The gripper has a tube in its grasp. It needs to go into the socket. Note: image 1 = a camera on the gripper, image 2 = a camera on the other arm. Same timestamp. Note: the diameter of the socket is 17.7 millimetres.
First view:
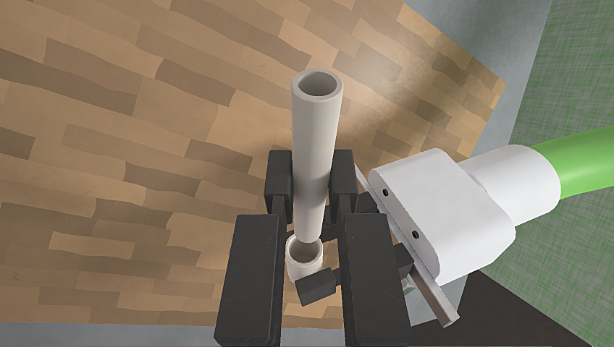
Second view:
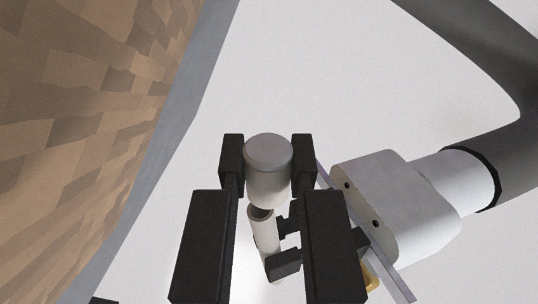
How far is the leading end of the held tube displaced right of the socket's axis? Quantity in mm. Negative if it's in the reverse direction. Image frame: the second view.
-4.4
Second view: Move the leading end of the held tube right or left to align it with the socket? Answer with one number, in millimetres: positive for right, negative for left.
4.4
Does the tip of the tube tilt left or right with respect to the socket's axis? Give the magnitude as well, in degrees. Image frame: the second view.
Left, 6°
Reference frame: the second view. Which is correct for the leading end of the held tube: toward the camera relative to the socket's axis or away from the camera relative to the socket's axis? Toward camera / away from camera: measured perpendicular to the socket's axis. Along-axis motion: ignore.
Toward
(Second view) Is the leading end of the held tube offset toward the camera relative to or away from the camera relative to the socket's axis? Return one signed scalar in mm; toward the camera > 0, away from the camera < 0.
4.1
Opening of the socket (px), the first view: [303, 248]
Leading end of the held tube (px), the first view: [307, 230]
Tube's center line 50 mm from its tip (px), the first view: [310, 181]
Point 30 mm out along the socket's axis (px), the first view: [302, 220]
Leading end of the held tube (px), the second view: [260, 209]
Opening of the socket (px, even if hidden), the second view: [267, 191]
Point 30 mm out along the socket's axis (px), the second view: [267, 220]
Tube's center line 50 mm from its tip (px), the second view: [269, 248]
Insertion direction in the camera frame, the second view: [0.00, -0.71, -0.70]
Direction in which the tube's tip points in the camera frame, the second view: [-0.11, -0.71, -0.69]
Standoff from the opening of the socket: 11.0 mm
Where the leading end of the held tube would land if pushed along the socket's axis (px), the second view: [259, 198]
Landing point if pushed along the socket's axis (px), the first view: [307, 239]
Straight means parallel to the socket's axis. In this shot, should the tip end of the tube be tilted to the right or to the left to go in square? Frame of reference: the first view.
It should be tilted to the right.
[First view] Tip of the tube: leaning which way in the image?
Left
